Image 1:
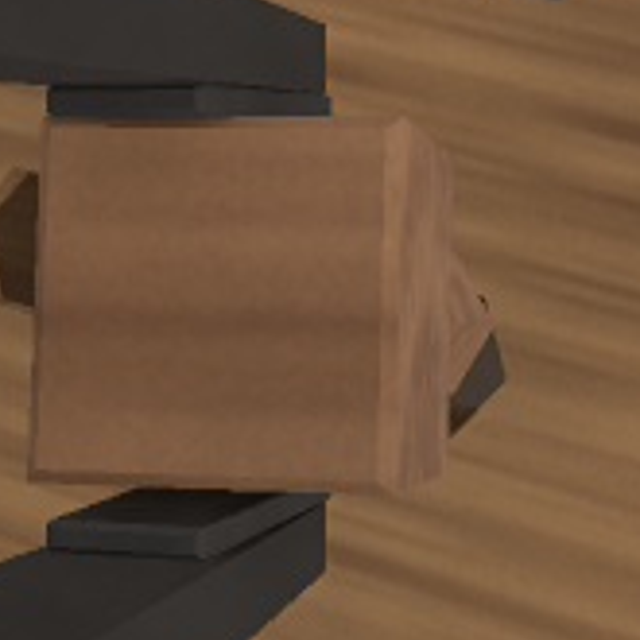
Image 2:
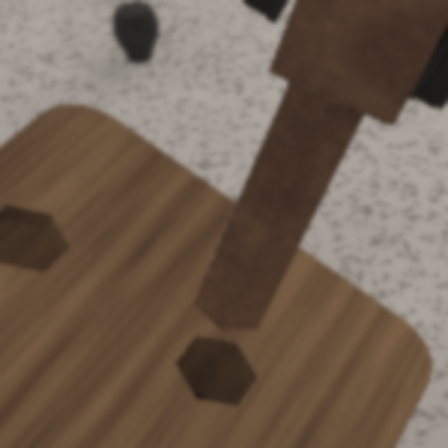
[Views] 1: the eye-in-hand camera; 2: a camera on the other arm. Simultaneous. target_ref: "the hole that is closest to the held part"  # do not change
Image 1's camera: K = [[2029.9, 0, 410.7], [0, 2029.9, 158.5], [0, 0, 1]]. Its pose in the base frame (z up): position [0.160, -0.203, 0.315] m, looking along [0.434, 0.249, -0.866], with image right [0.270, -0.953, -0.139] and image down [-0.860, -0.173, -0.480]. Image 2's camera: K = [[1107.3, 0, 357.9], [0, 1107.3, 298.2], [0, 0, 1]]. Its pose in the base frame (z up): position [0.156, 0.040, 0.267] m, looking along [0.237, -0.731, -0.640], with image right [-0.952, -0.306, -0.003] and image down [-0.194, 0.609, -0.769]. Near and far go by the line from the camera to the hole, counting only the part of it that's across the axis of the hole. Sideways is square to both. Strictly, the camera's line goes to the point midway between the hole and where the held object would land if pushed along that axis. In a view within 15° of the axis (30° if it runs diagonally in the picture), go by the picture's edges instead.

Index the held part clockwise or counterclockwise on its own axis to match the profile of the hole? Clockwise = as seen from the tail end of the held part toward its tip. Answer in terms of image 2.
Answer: clockwise
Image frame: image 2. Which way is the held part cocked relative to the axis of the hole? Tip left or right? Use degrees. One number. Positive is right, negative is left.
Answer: +5
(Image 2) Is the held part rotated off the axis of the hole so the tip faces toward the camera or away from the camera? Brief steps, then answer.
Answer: If it were straight, the held part would be seen about 41° from end-on
It's seen about 49° from end-on
Its tail end leans 49 - 41 = 8° away from the camera, so its tip points toward the camera
=> toward
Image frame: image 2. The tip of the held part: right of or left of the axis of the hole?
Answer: left
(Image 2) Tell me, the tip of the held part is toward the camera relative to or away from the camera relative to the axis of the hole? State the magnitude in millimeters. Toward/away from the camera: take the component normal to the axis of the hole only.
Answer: away, 3.3 mm
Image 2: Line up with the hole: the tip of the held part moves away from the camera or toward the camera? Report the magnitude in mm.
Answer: toward, 3.3 mm
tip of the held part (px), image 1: [415, 323]
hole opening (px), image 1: [426, 357]
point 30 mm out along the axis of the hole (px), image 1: [355, 372]
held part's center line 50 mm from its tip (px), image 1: [340, 314]
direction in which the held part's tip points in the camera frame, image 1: [0.15, 0.10, 0.98]
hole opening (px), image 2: [217, 370]
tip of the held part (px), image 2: [229, 305]
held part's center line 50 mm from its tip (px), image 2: [303, 146]
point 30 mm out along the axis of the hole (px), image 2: [260, 303]
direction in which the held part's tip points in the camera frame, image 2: [-0.39, 0.69, 0.61]
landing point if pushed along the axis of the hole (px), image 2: [202, 349]
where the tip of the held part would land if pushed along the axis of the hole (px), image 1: [459, 316]
